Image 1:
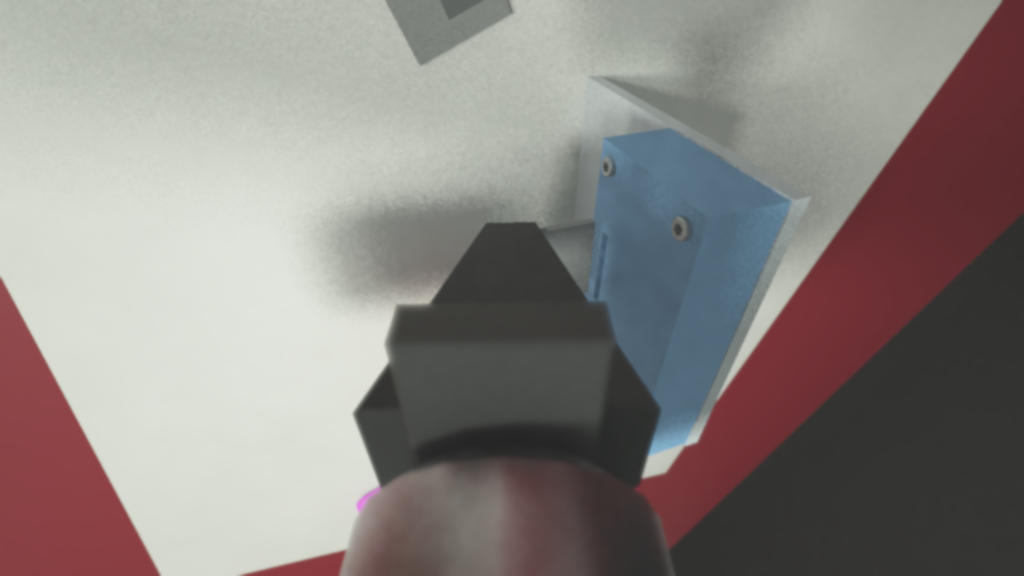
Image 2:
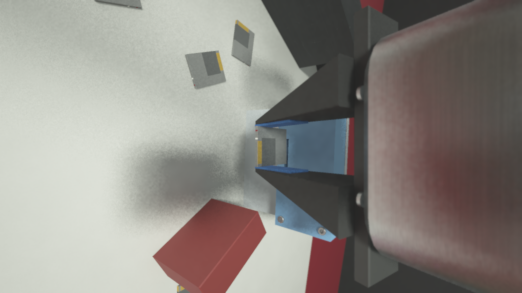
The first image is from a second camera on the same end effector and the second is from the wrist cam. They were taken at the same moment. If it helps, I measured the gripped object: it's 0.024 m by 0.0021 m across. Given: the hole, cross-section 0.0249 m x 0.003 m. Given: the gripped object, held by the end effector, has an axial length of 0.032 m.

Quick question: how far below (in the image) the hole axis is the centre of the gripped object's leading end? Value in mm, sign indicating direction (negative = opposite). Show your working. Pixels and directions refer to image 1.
Leading end at x=590, y=257, hole at x=600, y=268
Gap along the axis ≈ 5.1 mm
Pushed straight in, it lands at x=606, y=253
Its miss has a component of 13.5 px up in the image
Scale that way ≈ 3.39 px/mm
Offset = 13.5 / 3.39 = 4.0 mm
Answer: -4.0
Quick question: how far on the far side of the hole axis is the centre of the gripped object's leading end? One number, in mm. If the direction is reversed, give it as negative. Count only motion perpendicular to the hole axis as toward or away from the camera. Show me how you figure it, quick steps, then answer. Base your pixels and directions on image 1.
Image 1: leading end at x=590, y=257, hole at x=600, y=268
Image 2: leading end at x=285, y=146, hole at x=286, y=156
Let g be the gap along the axis, d the offset away from image 1's camera, and s the offset downward in image 1
s ≈ -4.0 mm
In image 1 it looks 2.0 mm out along the axis: 0.9 g + 0.43 d + 0.01 s = 2.0
In image 2 it looks -6.7 mm across the axis (down is positive): 0.55 d + 0.83 s = -6.7
Solving: g = 5.2 mm, d = -6.1 mm
Answer: -6.1
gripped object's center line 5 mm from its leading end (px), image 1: x=574, y=260
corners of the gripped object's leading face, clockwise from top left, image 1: x=592, y=218, x=595, y=221, x=588, y=292, x=585, y=288
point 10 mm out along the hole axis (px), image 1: x=569, y=275
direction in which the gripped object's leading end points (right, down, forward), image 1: [0.95, -0.21, 0.25]
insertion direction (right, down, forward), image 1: [0.95, -0.21, 0.25]
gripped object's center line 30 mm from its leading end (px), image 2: x=258, y=146
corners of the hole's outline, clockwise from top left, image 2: x=285, y=138, x=288, y=138, x=287, y=173, x=283, y=172
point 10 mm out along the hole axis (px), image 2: x=278, y=156
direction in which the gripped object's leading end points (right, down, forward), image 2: [0.61, 0.00, 0.79]
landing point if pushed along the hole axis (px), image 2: x=289, y=146
